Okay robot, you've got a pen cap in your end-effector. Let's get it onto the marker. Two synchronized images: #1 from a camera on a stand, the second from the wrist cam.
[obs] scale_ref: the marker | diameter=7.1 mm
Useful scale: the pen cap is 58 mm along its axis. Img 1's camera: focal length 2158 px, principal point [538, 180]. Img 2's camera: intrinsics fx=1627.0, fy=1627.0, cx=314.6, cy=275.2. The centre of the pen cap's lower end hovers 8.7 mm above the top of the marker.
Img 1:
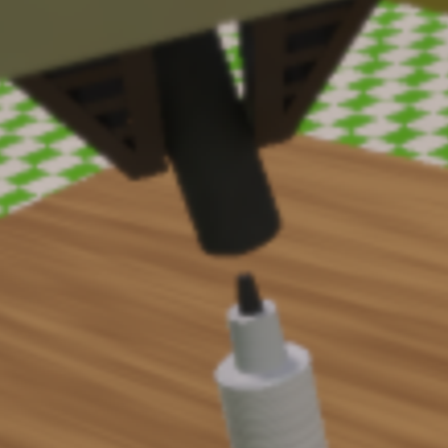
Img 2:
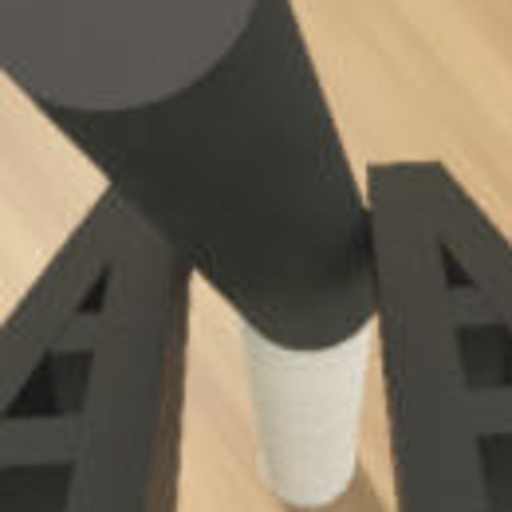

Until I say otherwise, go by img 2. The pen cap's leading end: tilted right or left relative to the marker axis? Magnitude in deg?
Right, 7 deg
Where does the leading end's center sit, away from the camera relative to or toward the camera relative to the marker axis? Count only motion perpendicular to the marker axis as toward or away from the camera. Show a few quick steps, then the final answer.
Img 2: leading end at [309, 276], marker at [302, 214]
Img 1: leading end at [241, 235], marker at [244, 275]
Let g be the gap along the axis, d the offset away from img 2's camera, and s the offset to the right in img 2
s ≈ 0.4 mm
In img 2 it looks -4.3 mm out along the axis: 0.31 g + 0.95 d - 0.01 s = -4.3
In img 1 it looks 5.0 mm out along the axis: 0.92 g + 0.4 d + 0.02 s = 5.0
Solving: g = 8.6 mm, d = -7.3 mm
So: Toward
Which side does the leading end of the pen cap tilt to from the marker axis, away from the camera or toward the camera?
Away
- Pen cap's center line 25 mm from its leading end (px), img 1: [181, 61]
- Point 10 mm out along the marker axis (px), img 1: [229, 206]
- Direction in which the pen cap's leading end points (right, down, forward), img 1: [0.22, 0.85, 0.48]
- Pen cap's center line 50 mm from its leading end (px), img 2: [156, 34]
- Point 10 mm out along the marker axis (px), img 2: [301, 169]
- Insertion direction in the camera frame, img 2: [0.00, 0.28, 0.96]
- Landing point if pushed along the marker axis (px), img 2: [309, 309]
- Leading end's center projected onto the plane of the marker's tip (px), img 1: [254, 297]
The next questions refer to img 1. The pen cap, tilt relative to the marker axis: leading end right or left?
Right
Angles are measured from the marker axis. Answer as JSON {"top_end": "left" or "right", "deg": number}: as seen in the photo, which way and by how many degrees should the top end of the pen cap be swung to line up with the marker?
{"top_end": "right", "deg": 7}
